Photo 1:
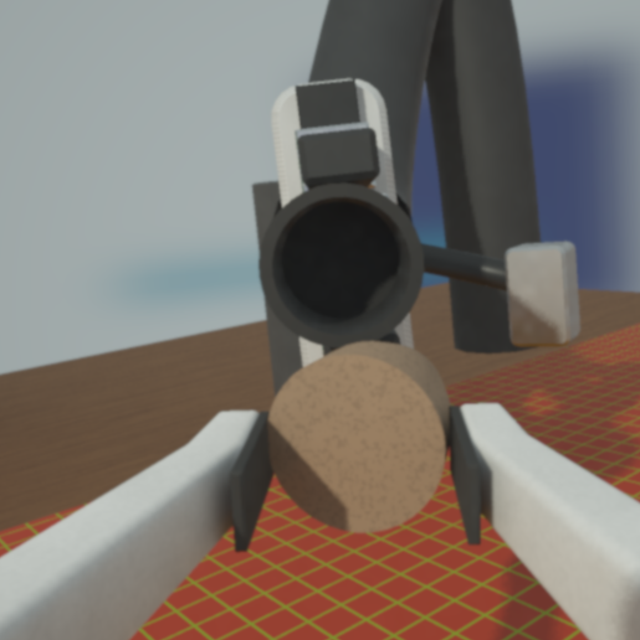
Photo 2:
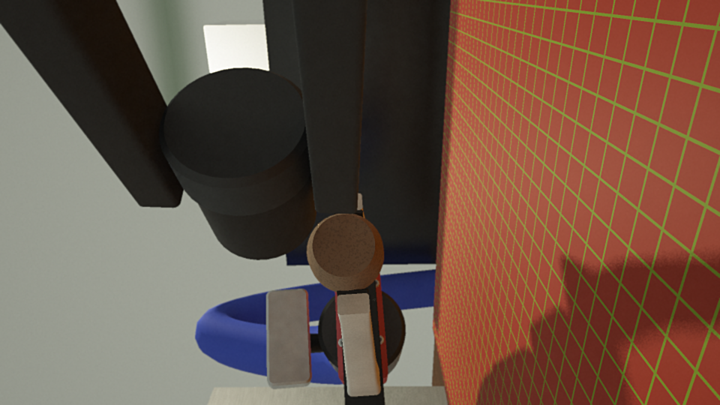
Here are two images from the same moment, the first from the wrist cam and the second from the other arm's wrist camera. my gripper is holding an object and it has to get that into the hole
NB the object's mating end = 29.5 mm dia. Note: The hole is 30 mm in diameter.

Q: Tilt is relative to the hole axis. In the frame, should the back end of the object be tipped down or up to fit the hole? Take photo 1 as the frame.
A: up
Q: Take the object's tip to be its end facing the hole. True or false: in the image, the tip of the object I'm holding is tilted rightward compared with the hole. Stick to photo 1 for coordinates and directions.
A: True
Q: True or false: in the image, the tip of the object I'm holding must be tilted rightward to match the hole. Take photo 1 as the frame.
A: False
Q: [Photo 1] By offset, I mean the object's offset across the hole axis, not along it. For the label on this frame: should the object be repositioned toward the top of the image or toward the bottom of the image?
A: Top
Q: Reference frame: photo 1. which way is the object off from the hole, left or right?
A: right
